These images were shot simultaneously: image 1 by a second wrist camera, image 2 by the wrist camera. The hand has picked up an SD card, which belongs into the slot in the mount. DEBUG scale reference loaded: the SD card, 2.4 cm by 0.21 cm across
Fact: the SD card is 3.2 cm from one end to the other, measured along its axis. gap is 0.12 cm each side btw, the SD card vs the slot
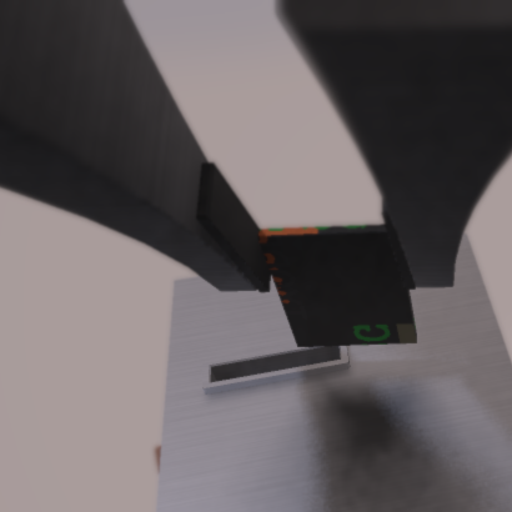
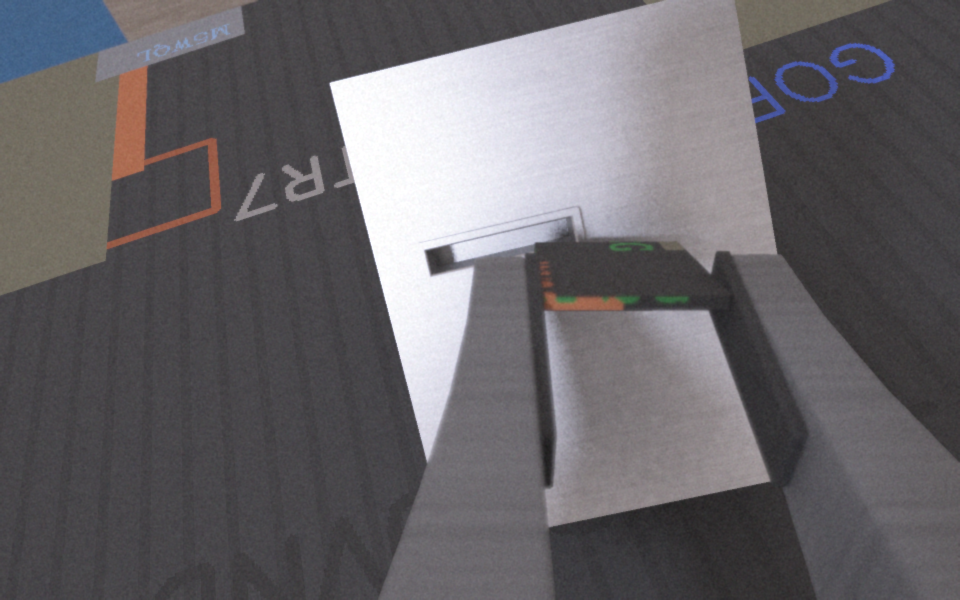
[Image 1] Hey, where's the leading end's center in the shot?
[357, 341]
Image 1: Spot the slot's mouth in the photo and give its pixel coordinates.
[275, 362]
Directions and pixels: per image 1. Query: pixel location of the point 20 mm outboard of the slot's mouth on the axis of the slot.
[254, 290]
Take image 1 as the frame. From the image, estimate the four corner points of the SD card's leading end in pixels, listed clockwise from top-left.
[299, 339], [417, 335], [416, 343], [297, 347]
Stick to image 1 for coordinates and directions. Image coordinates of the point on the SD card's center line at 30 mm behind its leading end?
[329, 237]
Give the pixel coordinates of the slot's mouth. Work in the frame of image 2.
[500, 246]
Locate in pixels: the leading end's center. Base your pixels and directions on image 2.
[605, 247]
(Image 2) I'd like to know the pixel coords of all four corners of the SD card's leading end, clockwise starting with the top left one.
[534, 242], [677, 240], [676, 253], [534, 254]
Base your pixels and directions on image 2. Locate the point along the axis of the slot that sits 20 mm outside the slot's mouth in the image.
[502, 259]
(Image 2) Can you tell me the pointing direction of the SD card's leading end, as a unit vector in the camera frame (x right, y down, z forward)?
[0.04, -0.29, 0.96]
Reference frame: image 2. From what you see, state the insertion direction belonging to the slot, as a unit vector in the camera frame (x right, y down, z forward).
[0.02, -0.17, 0.99]
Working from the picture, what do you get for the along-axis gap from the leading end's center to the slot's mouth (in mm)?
5.3 mm
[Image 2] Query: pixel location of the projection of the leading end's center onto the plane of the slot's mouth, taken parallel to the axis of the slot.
[600, 244]
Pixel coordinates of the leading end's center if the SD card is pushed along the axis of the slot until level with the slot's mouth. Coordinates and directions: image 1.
[361, 359]
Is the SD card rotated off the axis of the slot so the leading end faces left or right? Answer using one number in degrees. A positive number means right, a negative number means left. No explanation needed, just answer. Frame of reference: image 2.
1.0
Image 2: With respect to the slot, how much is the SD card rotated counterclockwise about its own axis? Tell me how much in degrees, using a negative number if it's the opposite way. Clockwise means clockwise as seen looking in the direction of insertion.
-12.4
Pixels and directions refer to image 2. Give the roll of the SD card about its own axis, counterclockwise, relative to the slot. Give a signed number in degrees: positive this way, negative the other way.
-12.4
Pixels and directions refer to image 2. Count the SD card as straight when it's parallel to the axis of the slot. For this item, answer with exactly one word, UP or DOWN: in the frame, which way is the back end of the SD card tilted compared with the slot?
DOWN
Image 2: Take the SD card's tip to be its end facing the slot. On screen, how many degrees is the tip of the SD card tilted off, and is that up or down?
7.2°, up
